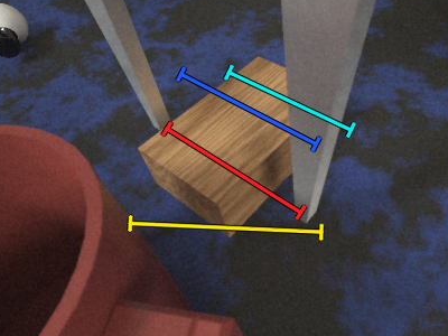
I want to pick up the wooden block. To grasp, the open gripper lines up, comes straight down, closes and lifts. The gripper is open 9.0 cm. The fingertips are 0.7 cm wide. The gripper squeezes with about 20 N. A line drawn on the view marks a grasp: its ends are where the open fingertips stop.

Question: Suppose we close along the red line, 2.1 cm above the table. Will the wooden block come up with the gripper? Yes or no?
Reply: Yes
